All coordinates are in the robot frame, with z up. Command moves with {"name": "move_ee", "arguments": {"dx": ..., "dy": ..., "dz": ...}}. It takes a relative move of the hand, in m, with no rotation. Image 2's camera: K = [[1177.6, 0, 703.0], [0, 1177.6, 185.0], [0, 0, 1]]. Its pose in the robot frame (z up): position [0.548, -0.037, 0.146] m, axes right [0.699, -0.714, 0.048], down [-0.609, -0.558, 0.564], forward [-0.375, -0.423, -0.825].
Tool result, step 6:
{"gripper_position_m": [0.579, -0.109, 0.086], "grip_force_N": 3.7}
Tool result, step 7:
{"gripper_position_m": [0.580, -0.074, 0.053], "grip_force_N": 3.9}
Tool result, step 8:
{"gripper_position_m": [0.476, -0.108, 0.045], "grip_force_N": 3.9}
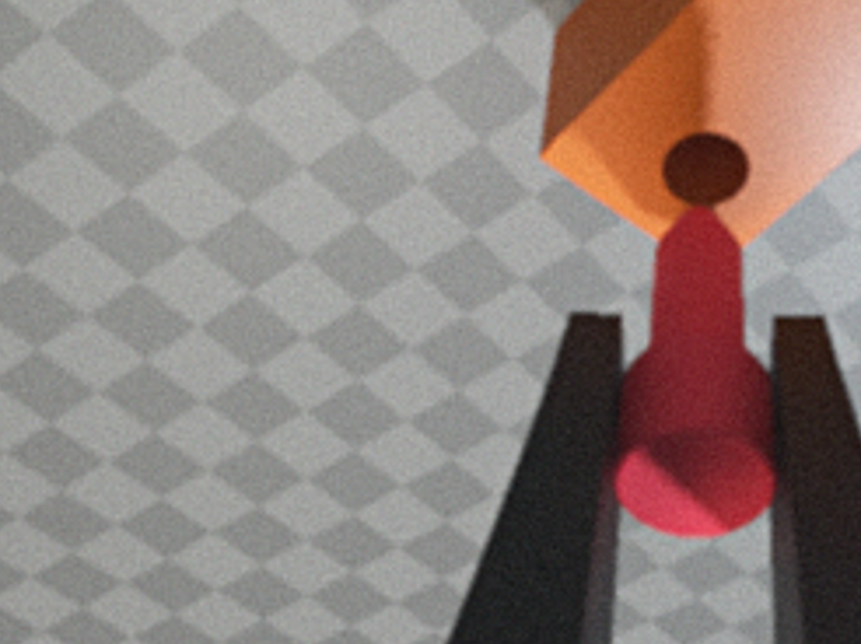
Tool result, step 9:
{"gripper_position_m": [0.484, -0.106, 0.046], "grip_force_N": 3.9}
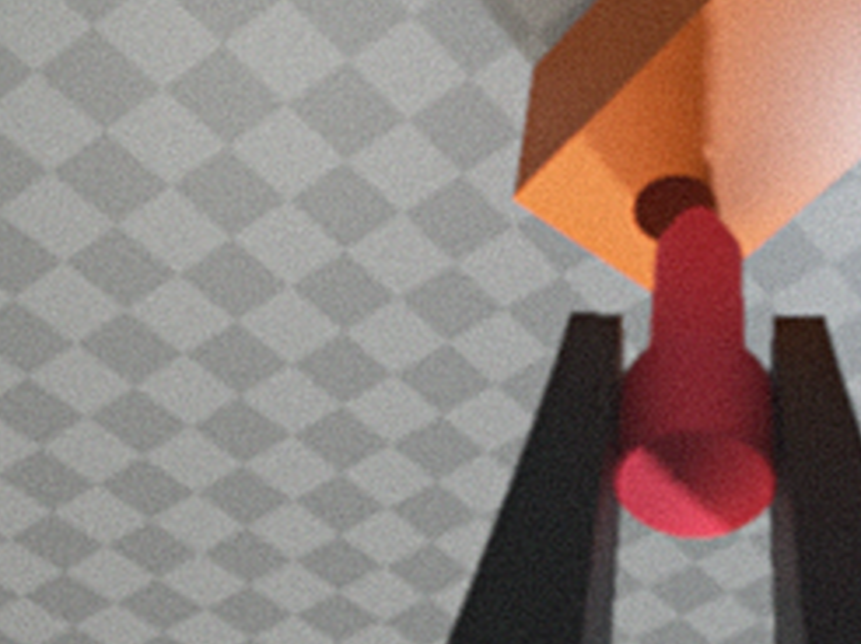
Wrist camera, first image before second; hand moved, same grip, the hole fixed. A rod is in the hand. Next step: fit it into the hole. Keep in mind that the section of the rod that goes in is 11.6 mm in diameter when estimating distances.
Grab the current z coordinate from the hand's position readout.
0.046
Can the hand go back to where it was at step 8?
{"name": "move_ee", "arguments": {"dx": -0.008, "dy": -0.002, "dz": -0.001}}
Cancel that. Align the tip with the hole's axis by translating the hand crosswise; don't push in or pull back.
{"name": "move_ee", "arguments": {"dx": -0.001, "dy": 0.003, "dz": 0.000}}
